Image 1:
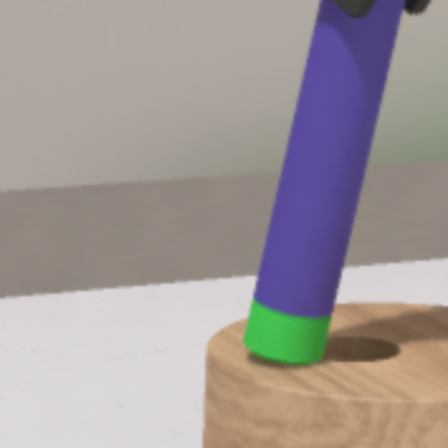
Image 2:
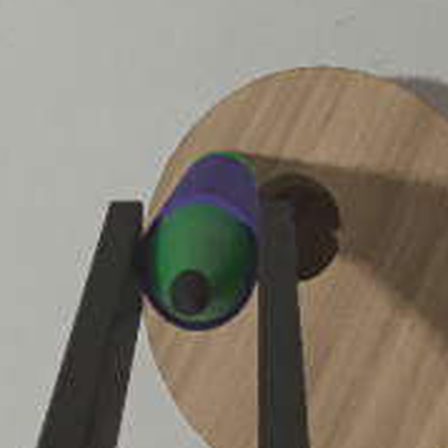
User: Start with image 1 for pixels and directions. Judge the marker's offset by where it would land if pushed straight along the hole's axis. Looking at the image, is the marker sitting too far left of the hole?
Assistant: Yes
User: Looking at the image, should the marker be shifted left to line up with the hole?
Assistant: No
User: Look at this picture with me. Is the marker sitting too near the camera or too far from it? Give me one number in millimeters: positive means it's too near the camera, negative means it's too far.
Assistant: +9.6 mm
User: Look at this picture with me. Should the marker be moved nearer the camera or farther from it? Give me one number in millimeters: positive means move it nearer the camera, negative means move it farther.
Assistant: -9.6 mm
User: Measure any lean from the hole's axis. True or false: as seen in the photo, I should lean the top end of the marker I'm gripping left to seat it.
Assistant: True
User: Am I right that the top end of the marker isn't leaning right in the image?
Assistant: No
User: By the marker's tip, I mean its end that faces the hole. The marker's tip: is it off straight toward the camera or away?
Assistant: Away, by 2°.
